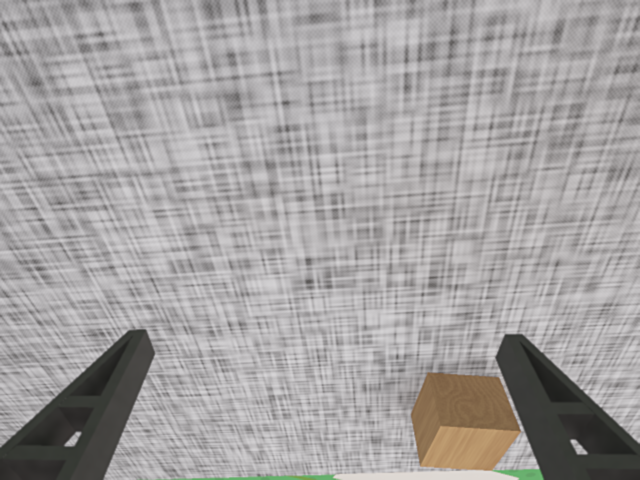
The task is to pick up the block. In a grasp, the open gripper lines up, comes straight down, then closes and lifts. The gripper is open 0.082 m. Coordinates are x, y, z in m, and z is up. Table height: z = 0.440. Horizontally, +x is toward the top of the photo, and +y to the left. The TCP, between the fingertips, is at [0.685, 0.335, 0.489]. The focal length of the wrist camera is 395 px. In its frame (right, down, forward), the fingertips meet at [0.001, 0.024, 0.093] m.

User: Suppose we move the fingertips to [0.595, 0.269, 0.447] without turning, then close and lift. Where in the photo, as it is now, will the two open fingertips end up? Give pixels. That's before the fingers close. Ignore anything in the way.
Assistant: [378, 402] and [560, 404]

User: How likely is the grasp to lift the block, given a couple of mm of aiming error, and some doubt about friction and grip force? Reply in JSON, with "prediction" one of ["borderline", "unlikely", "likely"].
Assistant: {"prediction": "likely"}
